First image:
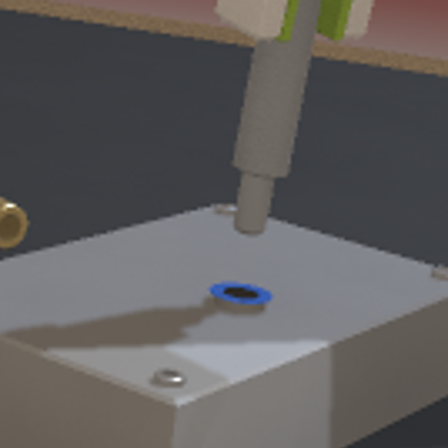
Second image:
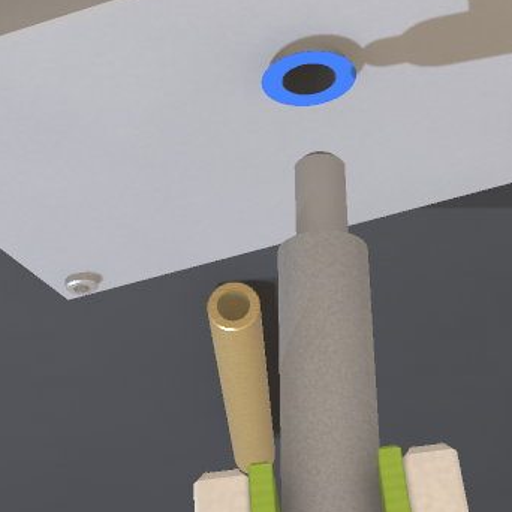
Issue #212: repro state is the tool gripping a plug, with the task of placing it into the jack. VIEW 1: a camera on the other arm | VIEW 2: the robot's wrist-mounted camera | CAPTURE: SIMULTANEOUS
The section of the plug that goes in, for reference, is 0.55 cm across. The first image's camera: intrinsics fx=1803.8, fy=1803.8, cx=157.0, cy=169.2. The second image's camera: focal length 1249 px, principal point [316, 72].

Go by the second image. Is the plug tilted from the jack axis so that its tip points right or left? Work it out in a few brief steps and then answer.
Tip at [319, 160]
30 mm back along its center line: [329, 430]
If it were straight, that would be at [355, 428]
The difference has a component of 25.5 px left
At about 10.46 px/mm, that's 25.5 / 10.46 = 2.4 mm
Its tail end leans asin(2.4 / 30) = 5° that way, so its tip points right
Final answer: Right
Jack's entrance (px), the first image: [241, 293]
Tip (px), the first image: [247, 232]
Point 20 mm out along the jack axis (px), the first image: [255, 179]
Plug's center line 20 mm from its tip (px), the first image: [270, 117]
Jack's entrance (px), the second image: [309, 79]
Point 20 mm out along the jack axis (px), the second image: [329, 234]
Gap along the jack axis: 10.7 mm
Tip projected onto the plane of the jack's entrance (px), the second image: [308, 80]
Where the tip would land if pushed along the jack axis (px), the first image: [240, 292]
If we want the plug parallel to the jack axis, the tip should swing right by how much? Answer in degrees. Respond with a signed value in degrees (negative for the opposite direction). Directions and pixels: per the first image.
3
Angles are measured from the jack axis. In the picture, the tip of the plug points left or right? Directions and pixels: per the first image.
left
